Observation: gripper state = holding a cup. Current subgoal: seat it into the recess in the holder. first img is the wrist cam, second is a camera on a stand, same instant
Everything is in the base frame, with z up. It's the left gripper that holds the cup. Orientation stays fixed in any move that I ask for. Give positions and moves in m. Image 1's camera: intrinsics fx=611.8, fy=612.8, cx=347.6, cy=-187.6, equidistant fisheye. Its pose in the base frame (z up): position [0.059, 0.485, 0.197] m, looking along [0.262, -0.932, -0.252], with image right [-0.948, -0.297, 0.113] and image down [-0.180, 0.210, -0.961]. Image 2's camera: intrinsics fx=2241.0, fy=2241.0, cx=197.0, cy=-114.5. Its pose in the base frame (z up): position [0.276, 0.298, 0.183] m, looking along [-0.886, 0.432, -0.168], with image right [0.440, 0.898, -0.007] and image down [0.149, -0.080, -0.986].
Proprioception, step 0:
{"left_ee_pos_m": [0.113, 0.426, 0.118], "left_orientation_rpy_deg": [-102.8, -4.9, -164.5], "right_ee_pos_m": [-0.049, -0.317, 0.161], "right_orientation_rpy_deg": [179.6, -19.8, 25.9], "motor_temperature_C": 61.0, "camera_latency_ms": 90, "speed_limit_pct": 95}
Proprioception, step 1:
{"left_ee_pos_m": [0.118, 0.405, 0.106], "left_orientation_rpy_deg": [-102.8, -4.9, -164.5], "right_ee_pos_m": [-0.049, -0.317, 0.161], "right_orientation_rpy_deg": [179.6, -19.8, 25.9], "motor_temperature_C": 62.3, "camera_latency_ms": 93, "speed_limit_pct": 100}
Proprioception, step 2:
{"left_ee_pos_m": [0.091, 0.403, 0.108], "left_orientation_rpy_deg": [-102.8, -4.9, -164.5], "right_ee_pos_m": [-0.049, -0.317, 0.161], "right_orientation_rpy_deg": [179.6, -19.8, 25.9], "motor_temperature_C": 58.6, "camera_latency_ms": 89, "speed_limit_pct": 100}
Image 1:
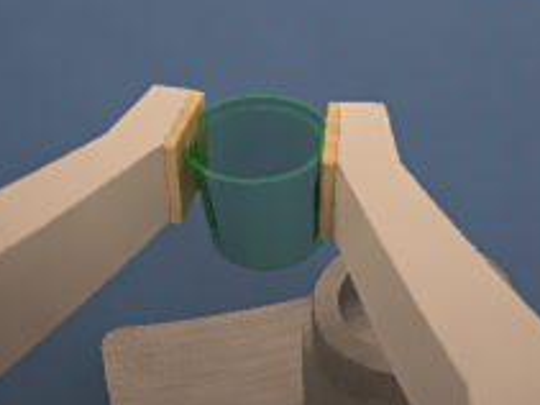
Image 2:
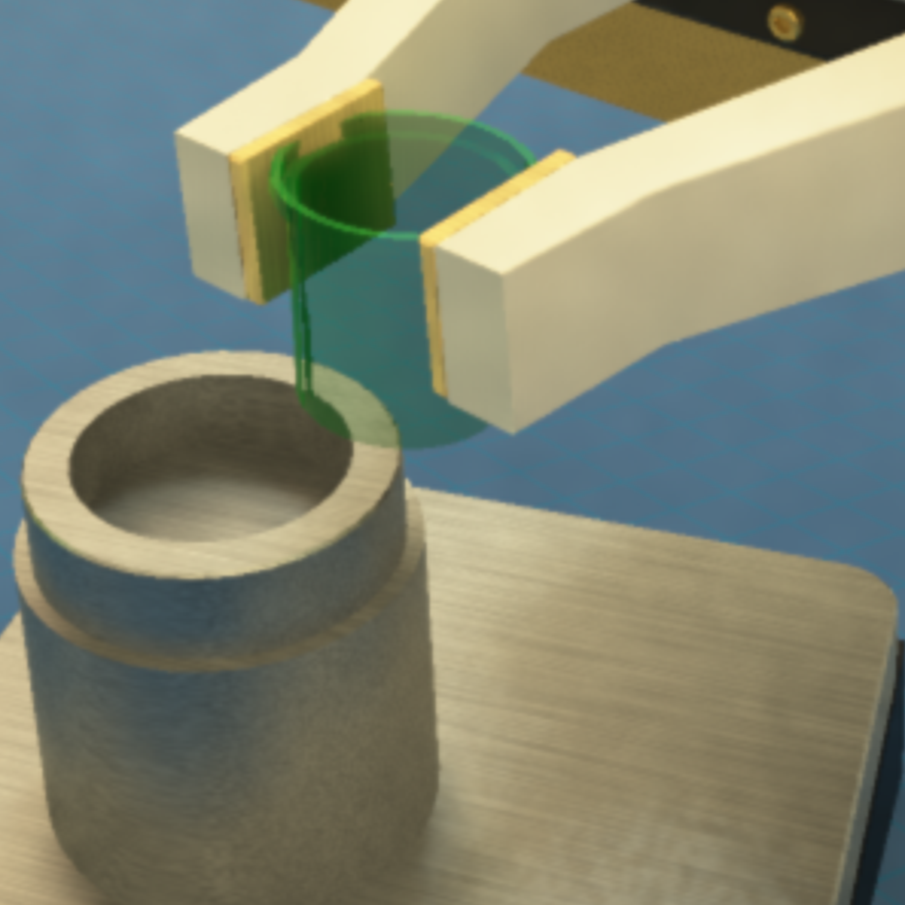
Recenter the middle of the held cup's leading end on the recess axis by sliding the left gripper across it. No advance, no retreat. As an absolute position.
[0.062, 0.393, 0.110]
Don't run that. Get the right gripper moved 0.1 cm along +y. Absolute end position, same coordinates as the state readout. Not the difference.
[-0.049, -0.316, 0.161]
